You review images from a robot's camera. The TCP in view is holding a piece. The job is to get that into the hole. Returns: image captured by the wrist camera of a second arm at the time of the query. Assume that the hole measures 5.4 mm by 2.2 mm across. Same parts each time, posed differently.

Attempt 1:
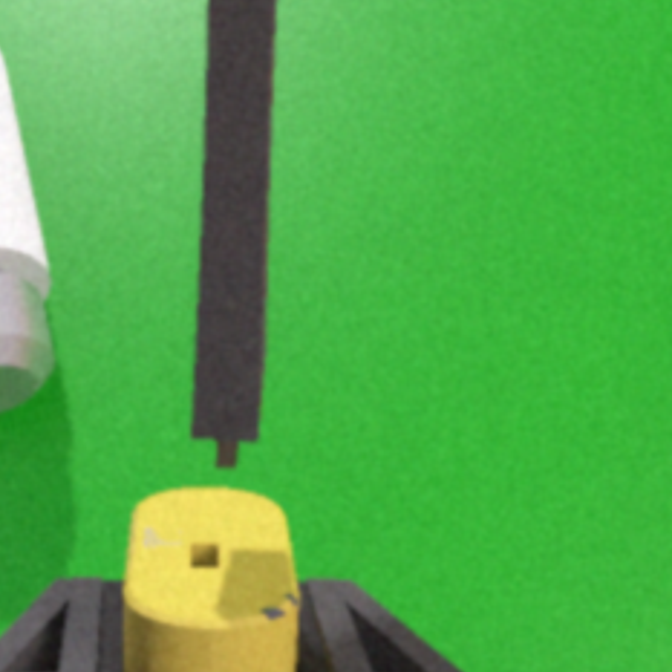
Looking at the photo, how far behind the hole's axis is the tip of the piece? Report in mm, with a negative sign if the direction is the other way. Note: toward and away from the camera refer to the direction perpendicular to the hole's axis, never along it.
-1.1
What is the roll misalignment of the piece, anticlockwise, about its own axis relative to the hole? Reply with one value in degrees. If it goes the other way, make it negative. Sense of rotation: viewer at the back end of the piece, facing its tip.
-4
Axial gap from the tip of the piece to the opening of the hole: 8.4 mm

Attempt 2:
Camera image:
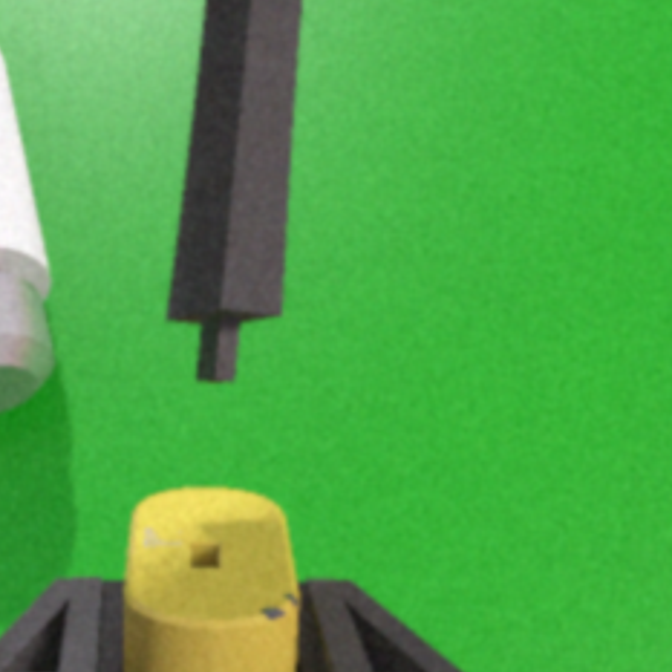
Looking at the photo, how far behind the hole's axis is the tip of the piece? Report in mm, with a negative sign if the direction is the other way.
3.1
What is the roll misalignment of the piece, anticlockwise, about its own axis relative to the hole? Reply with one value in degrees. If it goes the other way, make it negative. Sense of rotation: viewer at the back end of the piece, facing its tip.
18
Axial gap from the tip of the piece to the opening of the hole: 12.7 mm
